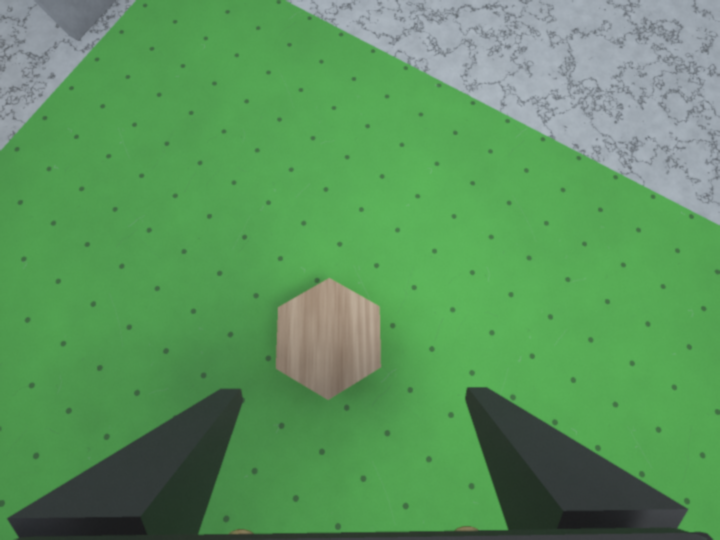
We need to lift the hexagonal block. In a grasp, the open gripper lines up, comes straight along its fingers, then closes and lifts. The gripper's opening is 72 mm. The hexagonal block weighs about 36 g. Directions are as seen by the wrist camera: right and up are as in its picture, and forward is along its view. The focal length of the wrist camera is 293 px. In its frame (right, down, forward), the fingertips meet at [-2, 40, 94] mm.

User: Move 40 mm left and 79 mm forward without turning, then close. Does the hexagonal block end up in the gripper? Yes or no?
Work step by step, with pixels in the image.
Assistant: Open fingertips: [227, 337] and [349, 336]
Their height above the table: 1 mm
Way in: a finger hits the hexagonal block at [348, 369].
Answer: No

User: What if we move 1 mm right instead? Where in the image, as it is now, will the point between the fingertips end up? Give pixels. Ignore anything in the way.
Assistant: [357, 393]

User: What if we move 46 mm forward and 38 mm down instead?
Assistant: [356, 432]

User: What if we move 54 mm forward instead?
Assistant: [356, 348]

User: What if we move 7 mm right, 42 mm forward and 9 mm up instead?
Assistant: [372, 336]

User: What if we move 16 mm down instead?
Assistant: [354, 444]

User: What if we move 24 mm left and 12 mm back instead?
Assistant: [267, 411]

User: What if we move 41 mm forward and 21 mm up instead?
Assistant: [356, 310]

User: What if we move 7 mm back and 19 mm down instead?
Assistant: [354, 468]
